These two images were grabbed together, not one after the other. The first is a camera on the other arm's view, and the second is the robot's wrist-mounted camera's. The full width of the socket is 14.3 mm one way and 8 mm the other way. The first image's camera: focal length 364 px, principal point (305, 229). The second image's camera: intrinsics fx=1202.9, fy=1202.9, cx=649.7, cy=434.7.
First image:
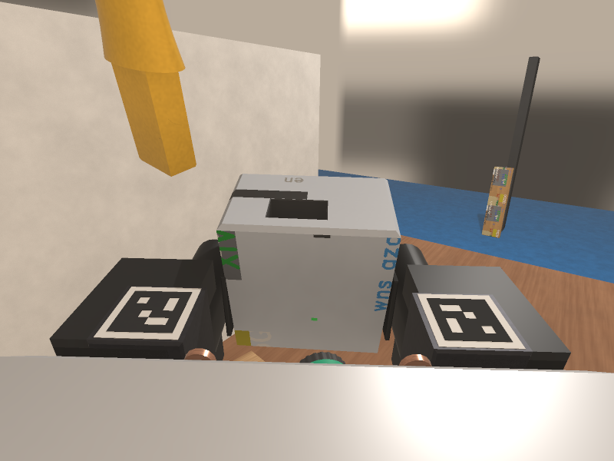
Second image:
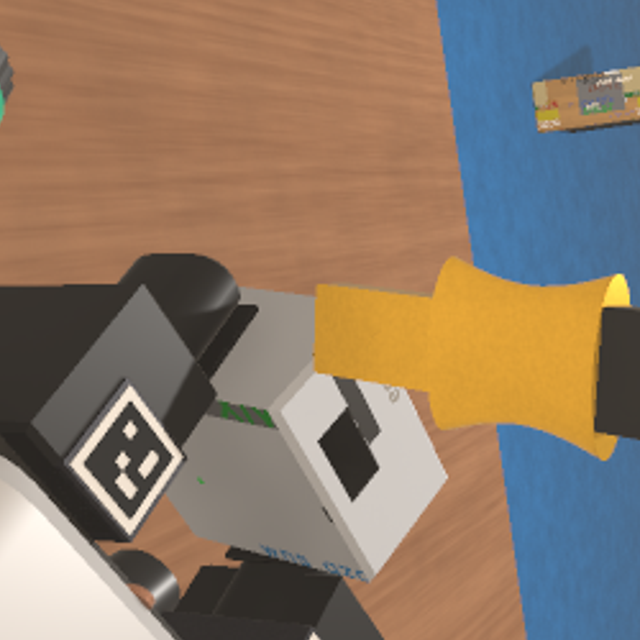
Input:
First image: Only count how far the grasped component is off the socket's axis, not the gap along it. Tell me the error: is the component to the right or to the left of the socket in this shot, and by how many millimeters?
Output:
To the left, 28.5 millimeters

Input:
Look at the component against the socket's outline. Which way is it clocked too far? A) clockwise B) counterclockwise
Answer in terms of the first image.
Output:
A

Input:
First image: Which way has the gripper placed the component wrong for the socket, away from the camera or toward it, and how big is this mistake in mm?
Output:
Away from the camera, 7.9 mm.
